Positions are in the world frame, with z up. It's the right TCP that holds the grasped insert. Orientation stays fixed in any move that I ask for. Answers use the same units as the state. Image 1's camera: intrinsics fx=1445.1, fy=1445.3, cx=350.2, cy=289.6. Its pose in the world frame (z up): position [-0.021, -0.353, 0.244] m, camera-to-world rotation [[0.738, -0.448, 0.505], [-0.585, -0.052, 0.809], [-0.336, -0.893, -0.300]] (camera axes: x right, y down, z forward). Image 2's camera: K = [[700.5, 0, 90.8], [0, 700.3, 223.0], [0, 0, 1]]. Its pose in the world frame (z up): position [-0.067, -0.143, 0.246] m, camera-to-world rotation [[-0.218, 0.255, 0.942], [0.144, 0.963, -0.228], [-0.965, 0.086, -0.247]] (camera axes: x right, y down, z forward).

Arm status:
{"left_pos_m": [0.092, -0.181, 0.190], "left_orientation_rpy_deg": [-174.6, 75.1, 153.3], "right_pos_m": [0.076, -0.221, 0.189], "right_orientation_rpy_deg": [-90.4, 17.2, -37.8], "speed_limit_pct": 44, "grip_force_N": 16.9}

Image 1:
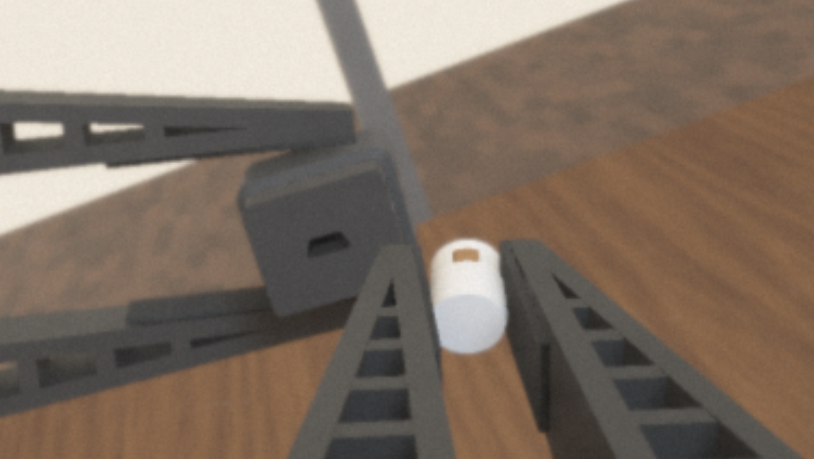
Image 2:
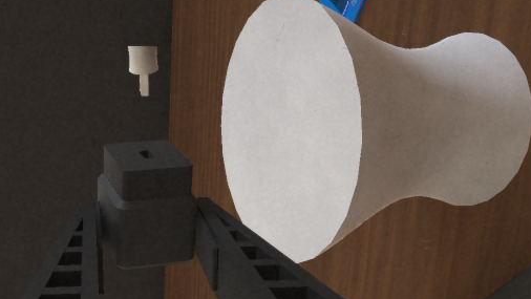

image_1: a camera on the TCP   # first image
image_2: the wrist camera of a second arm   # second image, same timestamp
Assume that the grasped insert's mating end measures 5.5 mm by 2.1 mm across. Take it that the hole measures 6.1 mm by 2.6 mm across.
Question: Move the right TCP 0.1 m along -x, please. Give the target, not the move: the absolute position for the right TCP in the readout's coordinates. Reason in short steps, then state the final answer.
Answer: Now at [0.076, -0.221, 0.189]
Move by [-0.100, 0.000, 0.000]
x: 0.076 - 0.100 = -0.024
y: -0.221 + 0.000 = -0.221
z: 0.189 + 0.000 = 0.189
Final answer: [-0.024, -0.221, 0.189]
